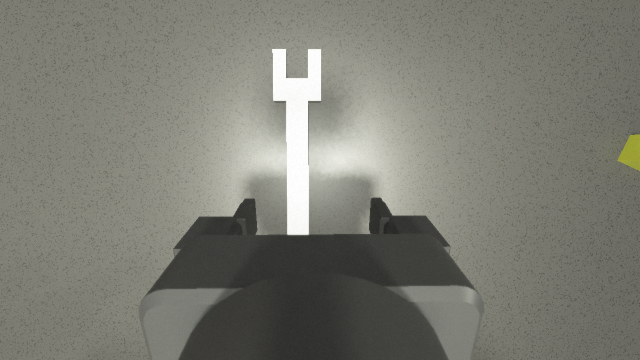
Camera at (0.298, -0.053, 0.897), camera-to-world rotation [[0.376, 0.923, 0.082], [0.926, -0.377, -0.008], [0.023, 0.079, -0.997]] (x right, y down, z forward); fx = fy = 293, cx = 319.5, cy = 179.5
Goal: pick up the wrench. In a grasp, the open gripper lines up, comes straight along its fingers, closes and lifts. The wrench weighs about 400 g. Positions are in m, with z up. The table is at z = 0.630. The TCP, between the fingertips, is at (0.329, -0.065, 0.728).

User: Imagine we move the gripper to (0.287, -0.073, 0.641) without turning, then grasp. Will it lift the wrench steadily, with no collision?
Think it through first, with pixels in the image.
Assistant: Open fingertips: (248, 153) and (324, 153)
Their height above the table: 0.011 m
Way in: clear.
The fingers overlap it by 0.003 m from their tips.
Width at the pads: 0.018 m
Once gripped, the pads press on it head-on.
Weight: about 400 g
Center of mass: (297, 168)
The pads can hold that.
Answer: Yes

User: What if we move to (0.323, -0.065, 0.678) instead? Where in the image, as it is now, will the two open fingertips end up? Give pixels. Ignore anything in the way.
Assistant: (266, 194) and (354, 194)

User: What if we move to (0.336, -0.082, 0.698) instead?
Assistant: (246, 224) and (342, 223)

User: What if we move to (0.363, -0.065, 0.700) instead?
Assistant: (283, 252) and (379, 251)

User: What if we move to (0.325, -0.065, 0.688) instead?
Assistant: (266, 198) and (357, 198)
